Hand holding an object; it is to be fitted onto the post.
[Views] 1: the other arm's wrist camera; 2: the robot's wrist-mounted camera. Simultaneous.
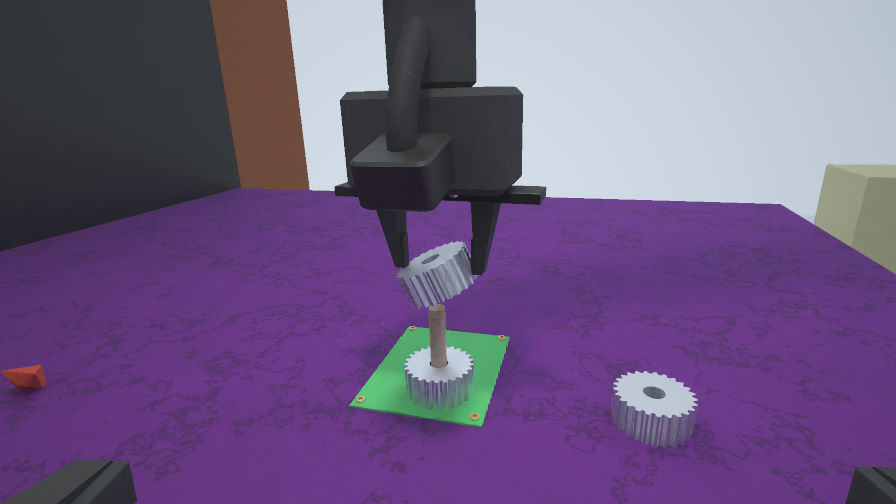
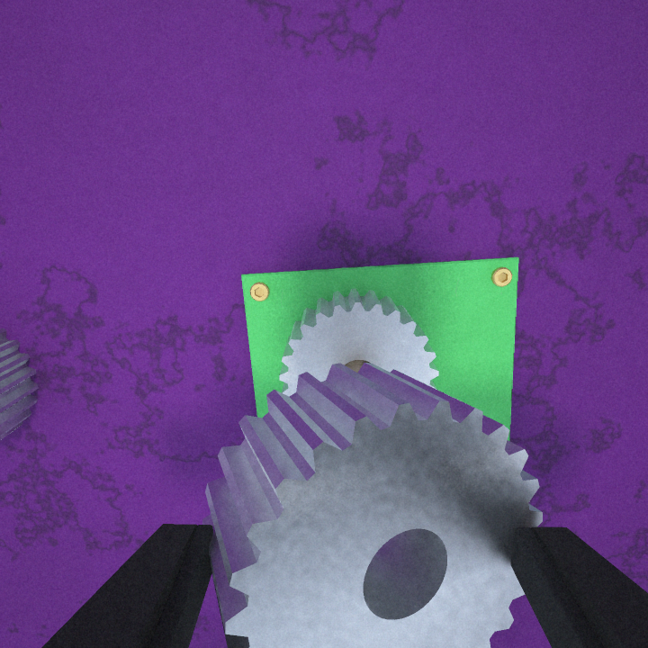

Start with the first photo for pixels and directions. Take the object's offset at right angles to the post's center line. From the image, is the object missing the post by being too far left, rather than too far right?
No

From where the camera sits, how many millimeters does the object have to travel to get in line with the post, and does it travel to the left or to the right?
5 mm, to the left

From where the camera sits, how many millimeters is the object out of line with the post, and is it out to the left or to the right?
5 mm, to the right

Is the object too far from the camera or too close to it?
Too close to the camera, by 4 mm.

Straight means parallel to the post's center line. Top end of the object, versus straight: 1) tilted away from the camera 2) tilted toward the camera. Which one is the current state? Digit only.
1

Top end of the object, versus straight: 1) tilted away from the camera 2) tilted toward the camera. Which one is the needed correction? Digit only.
2

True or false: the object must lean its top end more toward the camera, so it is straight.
True

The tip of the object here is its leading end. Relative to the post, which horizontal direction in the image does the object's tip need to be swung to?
Left

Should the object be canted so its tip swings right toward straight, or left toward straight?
Left
